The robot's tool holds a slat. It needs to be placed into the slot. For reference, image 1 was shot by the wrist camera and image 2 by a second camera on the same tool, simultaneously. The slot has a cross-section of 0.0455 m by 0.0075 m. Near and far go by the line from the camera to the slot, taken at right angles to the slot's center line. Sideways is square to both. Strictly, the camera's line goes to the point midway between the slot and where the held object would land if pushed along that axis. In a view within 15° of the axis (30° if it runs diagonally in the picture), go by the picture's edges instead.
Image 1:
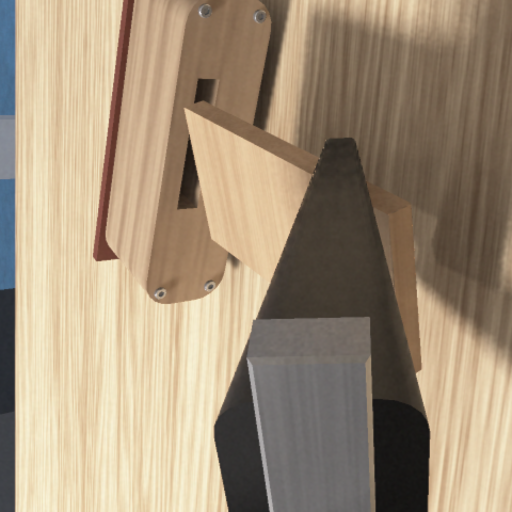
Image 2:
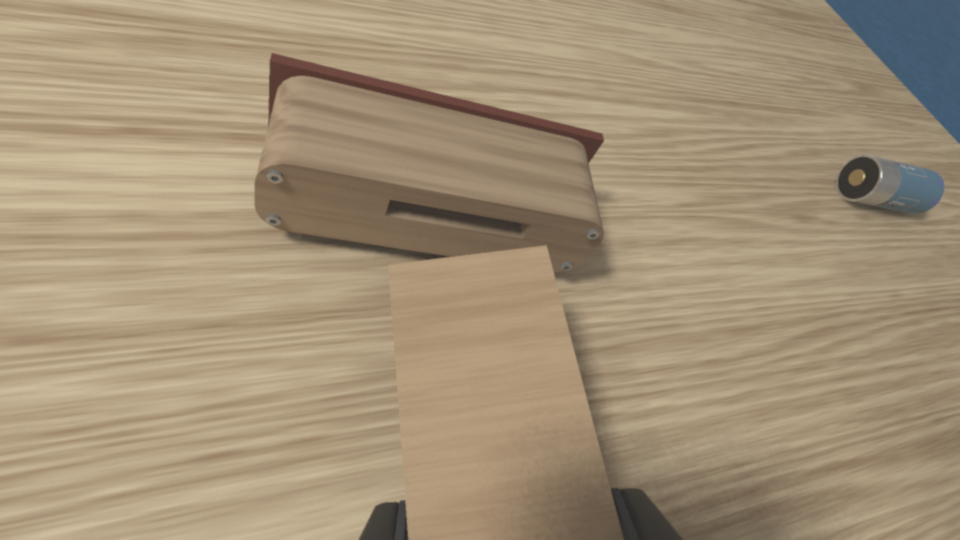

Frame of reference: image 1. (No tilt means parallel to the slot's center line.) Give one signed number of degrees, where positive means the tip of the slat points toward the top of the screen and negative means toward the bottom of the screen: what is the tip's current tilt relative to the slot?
-5
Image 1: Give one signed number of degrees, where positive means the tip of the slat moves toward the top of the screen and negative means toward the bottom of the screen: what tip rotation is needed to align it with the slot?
5
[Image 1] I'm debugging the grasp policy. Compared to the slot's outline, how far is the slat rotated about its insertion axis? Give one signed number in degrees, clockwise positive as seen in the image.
-19°
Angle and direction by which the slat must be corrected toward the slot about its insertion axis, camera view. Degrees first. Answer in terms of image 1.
19° clockwise
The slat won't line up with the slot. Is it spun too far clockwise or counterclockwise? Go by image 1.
It's spun 19° too far counterclockwise.
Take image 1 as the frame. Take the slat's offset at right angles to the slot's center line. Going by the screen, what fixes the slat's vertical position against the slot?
Bring it higher
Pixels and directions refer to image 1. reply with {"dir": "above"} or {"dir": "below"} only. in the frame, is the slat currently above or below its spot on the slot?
{"dir": "below"}
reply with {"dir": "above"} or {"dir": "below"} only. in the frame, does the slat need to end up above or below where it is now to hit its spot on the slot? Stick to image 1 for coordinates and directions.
{"dir": "above"}
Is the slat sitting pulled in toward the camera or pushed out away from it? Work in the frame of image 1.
Pulled in toward the camera, 5.4 mm.
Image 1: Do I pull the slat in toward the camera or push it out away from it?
Push it out away from the camera, 5.4 mm.
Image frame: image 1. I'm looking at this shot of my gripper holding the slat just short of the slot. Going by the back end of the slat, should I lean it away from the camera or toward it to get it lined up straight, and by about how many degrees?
Away from the camera, 4°
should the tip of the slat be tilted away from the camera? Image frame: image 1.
no
